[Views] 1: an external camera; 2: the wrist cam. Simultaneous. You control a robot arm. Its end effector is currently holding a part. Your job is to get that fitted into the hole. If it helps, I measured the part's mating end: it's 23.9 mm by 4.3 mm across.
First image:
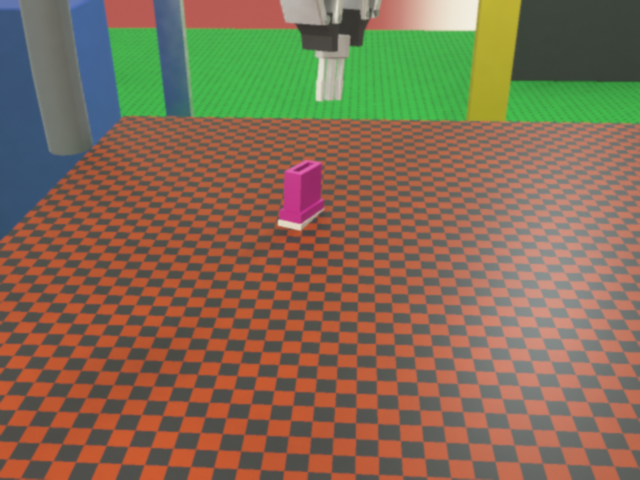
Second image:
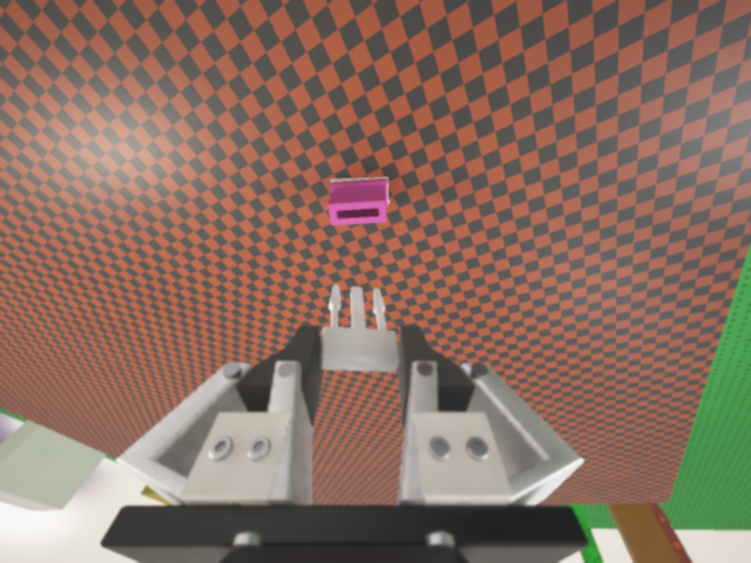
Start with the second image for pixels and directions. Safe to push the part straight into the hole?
No. Swing the part's back end 5° left, pivoting on its tip. Twist it 15° counterclockwise, as seen from its back end. Move the part 3.4 mm left and 16.5 mm toward the camera. Then push it straight in.

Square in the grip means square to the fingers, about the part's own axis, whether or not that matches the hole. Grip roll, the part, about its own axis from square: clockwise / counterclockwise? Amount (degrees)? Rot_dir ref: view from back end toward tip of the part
Clockwise, 11°
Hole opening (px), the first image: [303, 166]
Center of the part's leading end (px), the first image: [328, 100]
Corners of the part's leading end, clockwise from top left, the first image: [315, 100], [336, 99], [341, 100], [320, 101]
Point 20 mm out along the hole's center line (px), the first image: [304, 139]
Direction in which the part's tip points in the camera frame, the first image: [-0.08, 0.95, 0.31]
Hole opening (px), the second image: [357, 213]
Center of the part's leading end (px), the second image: [356, 290]
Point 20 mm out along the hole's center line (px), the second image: [355, 229]
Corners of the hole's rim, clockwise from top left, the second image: [335, 210], [379, 207], [379, 216], [336, 219]
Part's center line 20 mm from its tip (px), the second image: [358, 320]
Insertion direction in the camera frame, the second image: [0.00, -0.60, 0.80]
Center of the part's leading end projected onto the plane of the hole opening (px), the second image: [360, 239]
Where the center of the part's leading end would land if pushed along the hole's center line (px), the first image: [325, 170]
